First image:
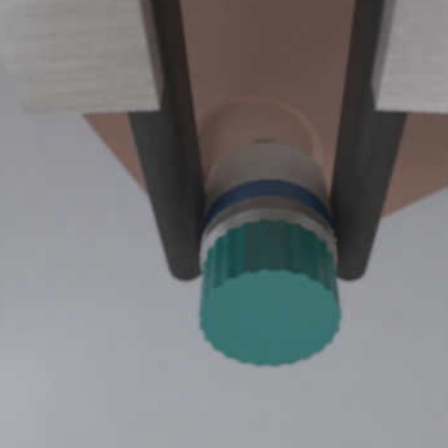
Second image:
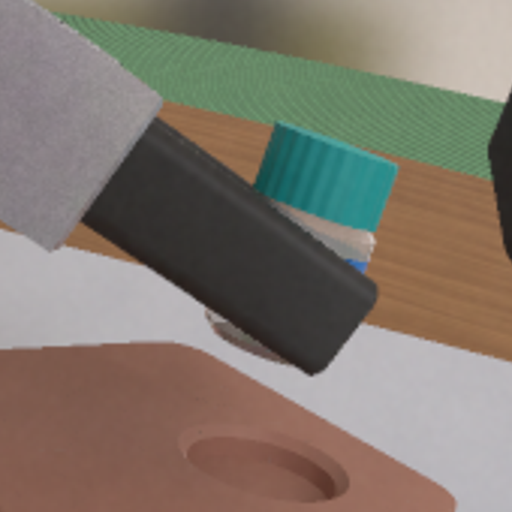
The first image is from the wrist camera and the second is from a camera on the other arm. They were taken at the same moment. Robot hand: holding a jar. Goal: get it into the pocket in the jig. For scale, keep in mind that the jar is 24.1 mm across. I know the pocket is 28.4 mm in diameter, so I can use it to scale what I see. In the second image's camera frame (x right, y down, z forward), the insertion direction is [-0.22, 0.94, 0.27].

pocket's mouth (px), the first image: [254, 159]
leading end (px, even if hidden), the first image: [266, 184]
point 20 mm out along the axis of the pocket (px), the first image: [252, 202]
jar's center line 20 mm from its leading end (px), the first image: [268, 248]
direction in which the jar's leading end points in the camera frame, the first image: [-0.02, -0.71, 0.70]
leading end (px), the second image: [264, 344]
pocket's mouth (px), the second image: [264, 460]
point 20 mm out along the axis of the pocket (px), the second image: [293, 359]
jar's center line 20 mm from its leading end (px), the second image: [302, 240]
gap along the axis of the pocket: 21.0 mm
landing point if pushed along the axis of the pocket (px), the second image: [235, 450]
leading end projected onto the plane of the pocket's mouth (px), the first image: [266, 140]

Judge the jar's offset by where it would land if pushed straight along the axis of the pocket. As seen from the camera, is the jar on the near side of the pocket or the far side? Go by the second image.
far

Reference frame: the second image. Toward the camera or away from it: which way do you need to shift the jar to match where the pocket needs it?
Toward

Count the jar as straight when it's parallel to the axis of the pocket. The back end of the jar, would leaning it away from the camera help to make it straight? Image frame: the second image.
No

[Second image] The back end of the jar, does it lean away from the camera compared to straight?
Yes

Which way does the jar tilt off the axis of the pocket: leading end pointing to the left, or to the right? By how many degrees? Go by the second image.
5 degrees left
